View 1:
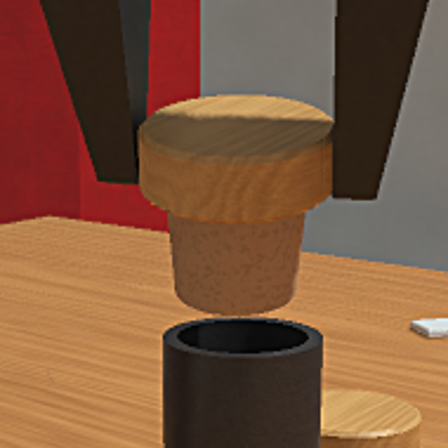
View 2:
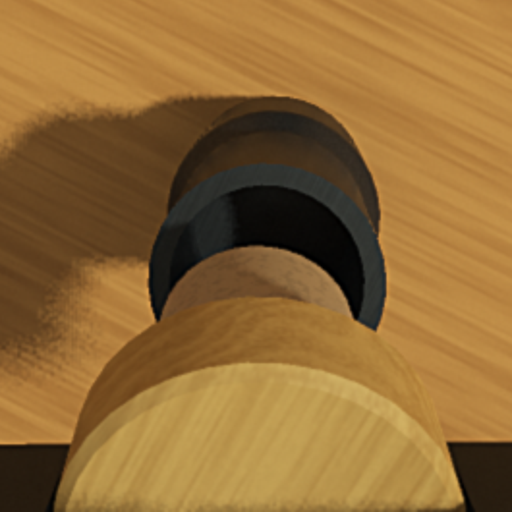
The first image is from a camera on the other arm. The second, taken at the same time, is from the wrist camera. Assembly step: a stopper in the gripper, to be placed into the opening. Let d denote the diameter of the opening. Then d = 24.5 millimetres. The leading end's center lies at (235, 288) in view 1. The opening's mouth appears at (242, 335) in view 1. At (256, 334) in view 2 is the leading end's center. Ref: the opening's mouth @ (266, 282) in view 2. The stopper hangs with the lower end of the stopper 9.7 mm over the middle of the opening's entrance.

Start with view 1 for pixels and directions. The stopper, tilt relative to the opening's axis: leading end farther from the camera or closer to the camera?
farther
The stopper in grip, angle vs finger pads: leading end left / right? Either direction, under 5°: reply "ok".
ok
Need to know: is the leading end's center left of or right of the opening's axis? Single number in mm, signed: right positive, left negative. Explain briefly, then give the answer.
Leading end at (235, 288), opening at (242, 335)
Gap along the axis ≈ 9.7 mm
Pushed straight in, it lands at (234, 339)
Its miss has a component of 7.6 px left
Scale that way ≈ 5.41 px/mm
Offset = 7.6 / 5.41 = 1.4 mm
=> -1.4
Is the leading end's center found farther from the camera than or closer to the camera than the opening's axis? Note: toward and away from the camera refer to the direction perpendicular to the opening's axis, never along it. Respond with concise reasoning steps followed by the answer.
View 1: leading end at (235, 288), opening at (242, 335)
View 2: leading end at (256, 334), opening at (266, 282)
Let g be the gap along the axis, d the offset away from view 1's camera, and s the offset to the right in view 1
s ≈ -1.4 mm
In view 1 it looks 8.7 mm out along the axis: 0.97 g + 0.26 d = 8.7
In view 2 it looks 5.8 mm out along the axis: 0.28 g - 0.92 d - 0.27 s = 5.8
Solving: g = 9.8 mm, d = -2.9 mm
=> closer
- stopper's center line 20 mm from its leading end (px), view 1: (236, 185)
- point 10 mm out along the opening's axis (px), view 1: (243, 283)
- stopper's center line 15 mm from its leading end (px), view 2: (257, 421)
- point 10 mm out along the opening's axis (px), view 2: (263, 308)
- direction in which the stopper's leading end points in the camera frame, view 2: [0.01, -0.26, 0.97]
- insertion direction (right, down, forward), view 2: [0.06, -0.03, 1.00]
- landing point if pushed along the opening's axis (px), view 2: (259, 306)
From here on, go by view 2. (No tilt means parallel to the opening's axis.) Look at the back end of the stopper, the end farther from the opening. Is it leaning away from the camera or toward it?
Away
